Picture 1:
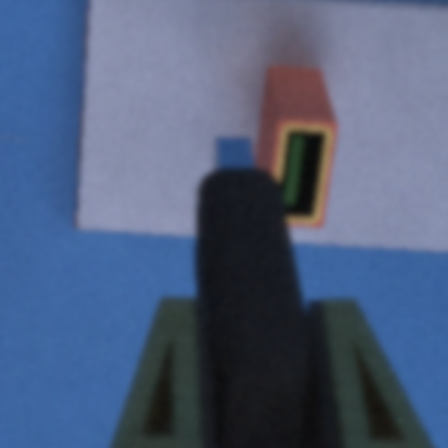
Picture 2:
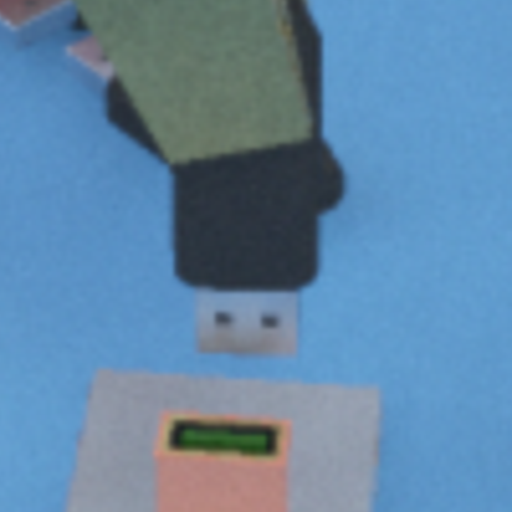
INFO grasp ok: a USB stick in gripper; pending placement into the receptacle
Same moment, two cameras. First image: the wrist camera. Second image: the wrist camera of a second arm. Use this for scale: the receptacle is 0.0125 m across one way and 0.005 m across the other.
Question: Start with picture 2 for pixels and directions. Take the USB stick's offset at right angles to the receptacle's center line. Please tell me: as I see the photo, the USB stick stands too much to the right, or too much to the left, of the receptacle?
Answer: Too much to the right

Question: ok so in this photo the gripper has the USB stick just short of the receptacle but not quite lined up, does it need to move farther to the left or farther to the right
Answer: farther to the left

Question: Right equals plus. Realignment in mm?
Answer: -3.0 mm

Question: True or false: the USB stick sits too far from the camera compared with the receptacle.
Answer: True

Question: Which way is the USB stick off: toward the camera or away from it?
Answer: Away from the camera, 9.3 mm.

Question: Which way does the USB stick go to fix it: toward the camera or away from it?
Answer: Toward the camera, 9.3 mm.

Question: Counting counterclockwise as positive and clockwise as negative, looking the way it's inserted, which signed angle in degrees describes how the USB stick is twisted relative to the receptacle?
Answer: 3.2°
